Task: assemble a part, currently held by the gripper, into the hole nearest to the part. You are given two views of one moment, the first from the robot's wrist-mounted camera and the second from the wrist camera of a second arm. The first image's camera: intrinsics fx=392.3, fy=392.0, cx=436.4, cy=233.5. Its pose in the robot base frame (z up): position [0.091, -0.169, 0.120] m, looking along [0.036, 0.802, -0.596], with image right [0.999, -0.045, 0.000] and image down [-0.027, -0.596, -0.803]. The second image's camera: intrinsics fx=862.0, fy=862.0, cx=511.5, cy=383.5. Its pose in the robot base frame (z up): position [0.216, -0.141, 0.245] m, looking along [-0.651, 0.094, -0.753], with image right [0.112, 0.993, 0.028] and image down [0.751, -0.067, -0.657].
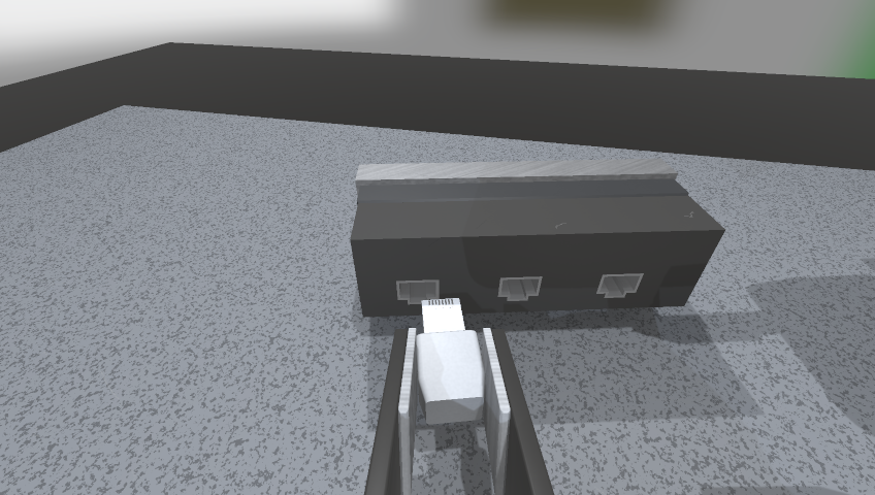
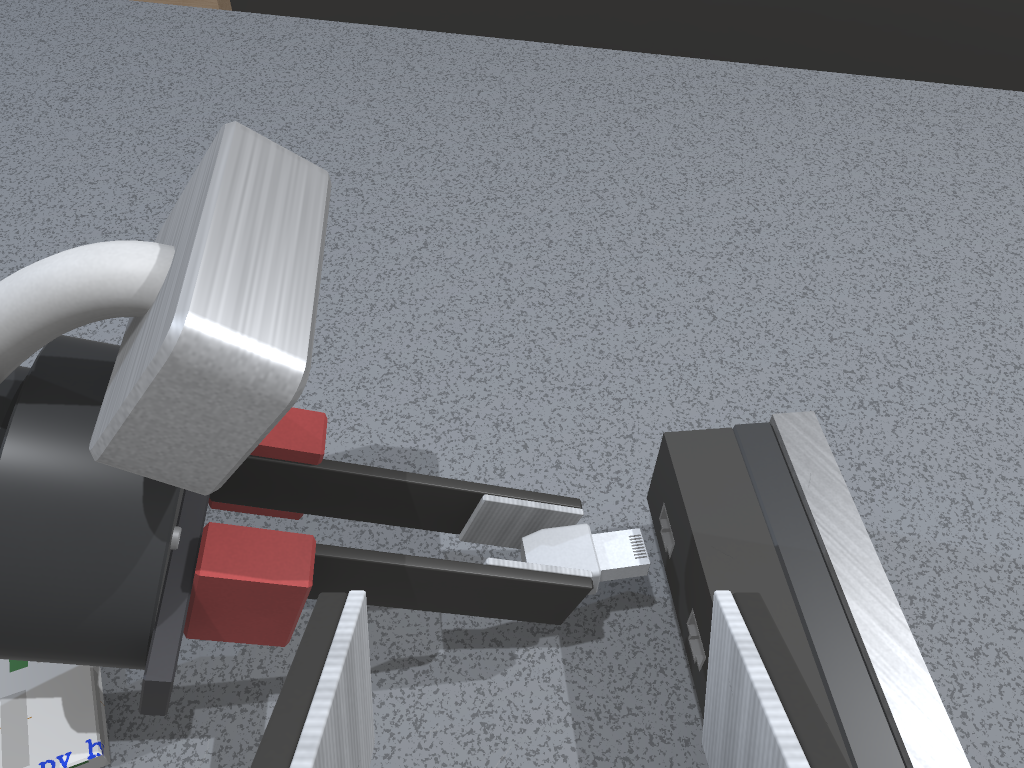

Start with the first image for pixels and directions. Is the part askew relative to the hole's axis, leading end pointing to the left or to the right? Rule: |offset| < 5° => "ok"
ok
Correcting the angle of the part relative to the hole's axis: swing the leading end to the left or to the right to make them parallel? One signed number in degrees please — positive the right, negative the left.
3
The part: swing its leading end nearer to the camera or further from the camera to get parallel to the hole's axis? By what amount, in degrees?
0°
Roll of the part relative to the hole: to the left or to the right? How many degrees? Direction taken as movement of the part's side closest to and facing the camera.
0°
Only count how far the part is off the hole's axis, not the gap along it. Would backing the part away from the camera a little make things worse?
No
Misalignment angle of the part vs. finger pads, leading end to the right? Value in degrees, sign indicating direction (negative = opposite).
-5
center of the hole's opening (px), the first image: [417, 290]
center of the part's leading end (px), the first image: [440, 305]
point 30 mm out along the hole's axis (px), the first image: [418, 368]
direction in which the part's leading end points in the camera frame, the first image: [-0.09, -0.59, 0.80]
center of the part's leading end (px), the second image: [643, 551]
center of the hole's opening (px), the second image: [666, 530]
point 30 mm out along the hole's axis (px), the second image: [565, 538]
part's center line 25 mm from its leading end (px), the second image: [558, 562]
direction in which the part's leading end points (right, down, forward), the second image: [0.99, -0.10, 0.13]
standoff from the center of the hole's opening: 8.6 mm
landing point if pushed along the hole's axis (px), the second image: [673, 548]
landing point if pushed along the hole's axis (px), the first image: [438, 286]
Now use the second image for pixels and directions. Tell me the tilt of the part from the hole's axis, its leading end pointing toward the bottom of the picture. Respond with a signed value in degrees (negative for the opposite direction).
-2
